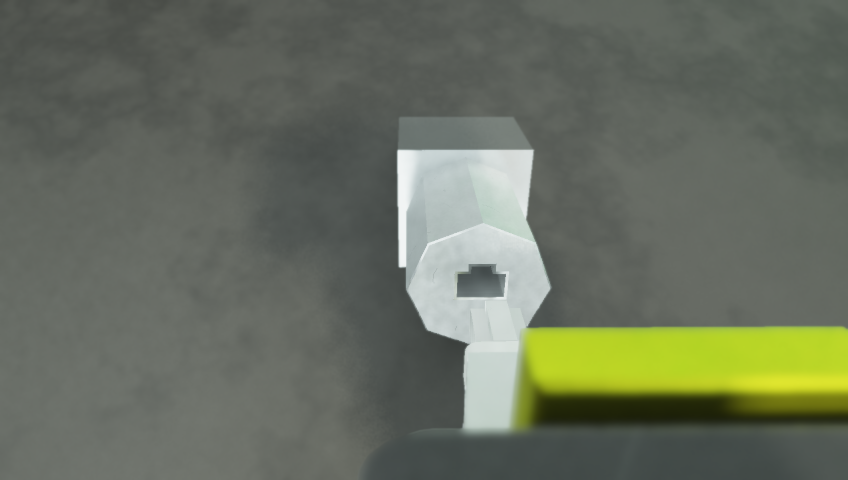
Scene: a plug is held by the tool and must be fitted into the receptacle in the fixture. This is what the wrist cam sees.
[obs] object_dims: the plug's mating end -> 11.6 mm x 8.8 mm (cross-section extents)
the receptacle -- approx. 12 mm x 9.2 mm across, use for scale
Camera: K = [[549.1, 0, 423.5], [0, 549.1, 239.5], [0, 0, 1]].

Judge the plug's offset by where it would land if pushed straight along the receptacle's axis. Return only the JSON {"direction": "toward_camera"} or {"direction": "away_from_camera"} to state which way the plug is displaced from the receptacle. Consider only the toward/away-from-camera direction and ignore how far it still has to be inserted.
{"direction": "away_from_camera"}

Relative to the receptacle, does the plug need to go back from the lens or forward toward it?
Forward toward the lens, 3 mm.

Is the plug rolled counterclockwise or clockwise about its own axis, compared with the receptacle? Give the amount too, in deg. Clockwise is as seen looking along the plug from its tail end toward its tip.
0°

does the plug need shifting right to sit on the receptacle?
no

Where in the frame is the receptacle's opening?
(481, 285)

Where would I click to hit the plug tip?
(494, 319)

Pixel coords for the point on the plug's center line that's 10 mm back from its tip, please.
(500, 346)

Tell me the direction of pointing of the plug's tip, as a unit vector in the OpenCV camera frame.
[-0.02, -0.48, 0.88]

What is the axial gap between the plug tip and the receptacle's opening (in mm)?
10

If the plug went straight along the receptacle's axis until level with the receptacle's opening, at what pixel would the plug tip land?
(488, 294)

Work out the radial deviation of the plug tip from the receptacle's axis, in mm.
3
